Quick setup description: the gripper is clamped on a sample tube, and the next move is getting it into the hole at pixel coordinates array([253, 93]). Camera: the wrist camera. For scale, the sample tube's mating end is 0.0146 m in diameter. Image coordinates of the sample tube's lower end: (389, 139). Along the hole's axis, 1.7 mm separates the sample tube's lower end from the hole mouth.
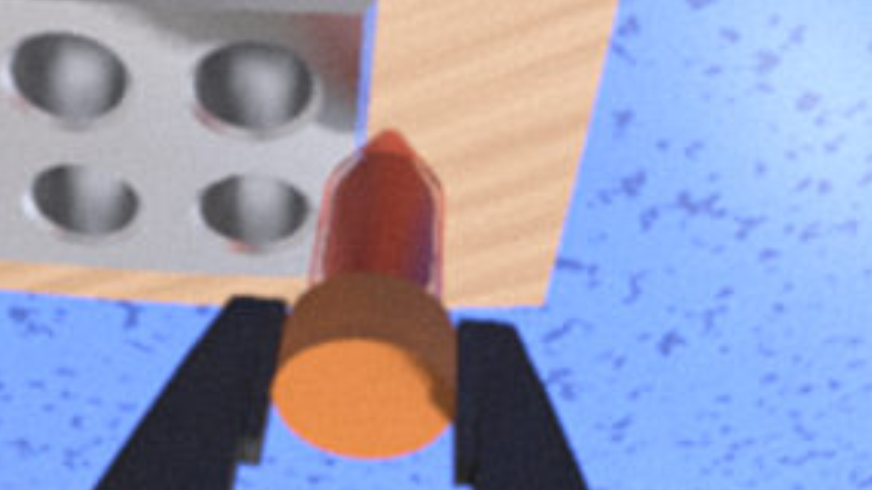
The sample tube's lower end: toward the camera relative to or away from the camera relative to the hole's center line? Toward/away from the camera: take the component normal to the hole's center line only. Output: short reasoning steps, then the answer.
Tip at (389, 139), hole at (253, 93)
Gap along the axis ≈ 1.7 mm
Pushed straight in, it lands at (389, 130)
Its miss has a component of 38.3 px away from the camera
Scale that way ≈ 5.54 px/mm
Offset = 38.3 / 5.54 = 6.9 mm
Answer: Away
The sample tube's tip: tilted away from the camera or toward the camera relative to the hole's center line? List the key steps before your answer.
Tip at (389, 139)
30 mm back along its center line: (374, 291)
If it were straight, that would be at (406, 326)
The difference has a component of 30.8 px toward the camera
At about 5.27 px/mm, that's 30.8 / 5.27 = 5.8 mm
Its tail end leans asin(5.8 / 30) = 11° that way, so its tip points away from the camera
Answer: Away
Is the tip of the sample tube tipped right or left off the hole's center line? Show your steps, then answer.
Tip at (389, 139)
30 mm back along its center line: (374, 291)
If it were straight, that would be at (406, 326)
The difference has a component of 31.8 px left
At about 9.18 px/mm, that's 31.8 / 9.18 = 3.5 mm
Its tail end leans asin(3.5 / 30) = 7° that way, so its tip points right
Answer: Right
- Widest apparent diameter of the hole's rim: 121 px
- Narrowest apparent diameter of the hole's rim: 87 px
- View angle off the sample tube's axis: 34°
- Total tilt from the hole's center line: 13°
